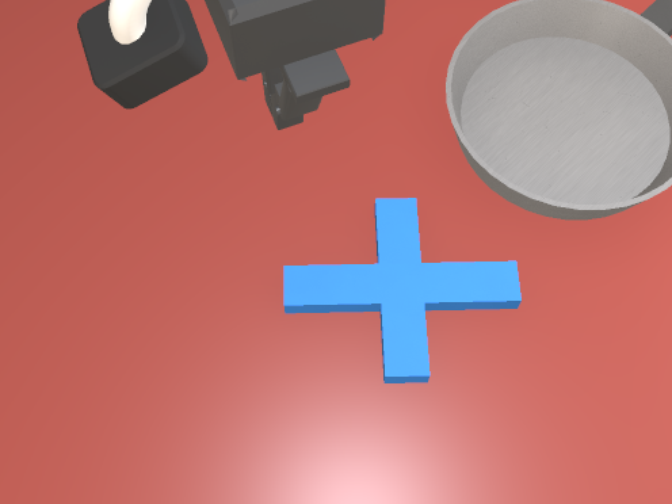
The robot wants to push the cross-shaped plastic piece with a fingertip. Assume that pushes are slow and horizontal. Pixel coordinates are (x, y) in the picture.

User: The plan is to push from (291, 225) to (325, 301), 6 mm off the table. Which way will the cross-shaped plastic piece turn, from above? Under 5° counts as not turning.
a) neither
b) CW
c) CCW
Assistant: c
